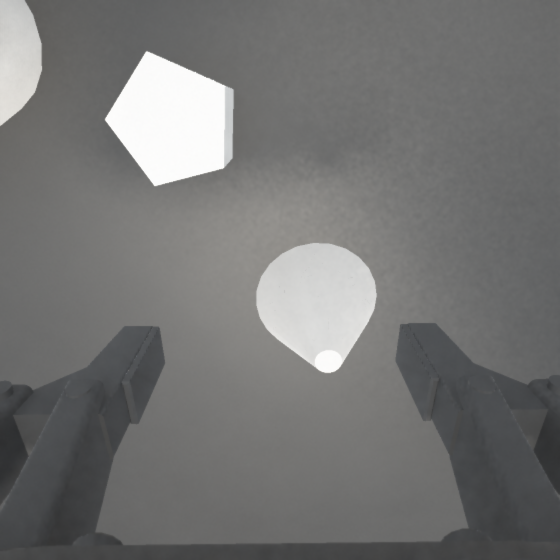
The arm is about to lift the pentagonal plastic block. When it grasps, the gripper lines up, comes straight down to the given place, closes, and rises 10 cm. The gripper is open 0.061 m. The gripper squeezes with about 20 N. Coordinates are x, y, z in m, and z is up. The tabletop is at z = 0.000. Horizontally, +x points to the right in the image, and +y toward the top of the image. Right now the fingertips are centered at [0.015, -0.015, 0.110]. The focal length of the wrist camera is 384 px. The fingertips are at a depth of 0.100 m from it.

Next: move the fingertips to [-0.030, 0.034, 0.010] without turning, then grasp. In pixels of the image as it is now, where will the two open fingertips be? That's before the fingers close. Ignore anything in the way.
[107, 123] and [244, 122]

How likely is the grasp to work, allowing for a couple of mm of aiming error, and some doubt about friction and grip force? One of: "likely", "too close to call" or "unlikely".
likely

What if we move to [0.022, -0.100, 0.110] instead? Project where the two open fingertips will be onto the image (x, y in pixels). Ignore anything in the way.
[210, 548] and [384, 546]
